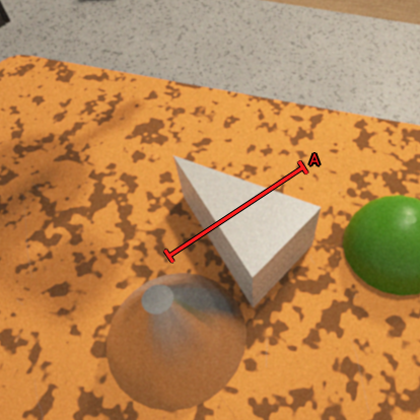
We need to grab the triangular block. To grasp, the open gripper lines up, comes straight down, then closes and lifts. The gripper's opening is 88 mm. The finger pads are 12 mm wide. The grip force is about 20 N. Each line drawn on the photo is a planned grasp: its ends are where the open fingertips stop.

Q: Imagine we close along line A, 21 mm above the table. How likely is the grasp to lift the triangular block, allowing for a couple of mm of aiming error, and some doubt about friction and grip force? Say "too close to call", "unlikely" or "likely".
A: likely
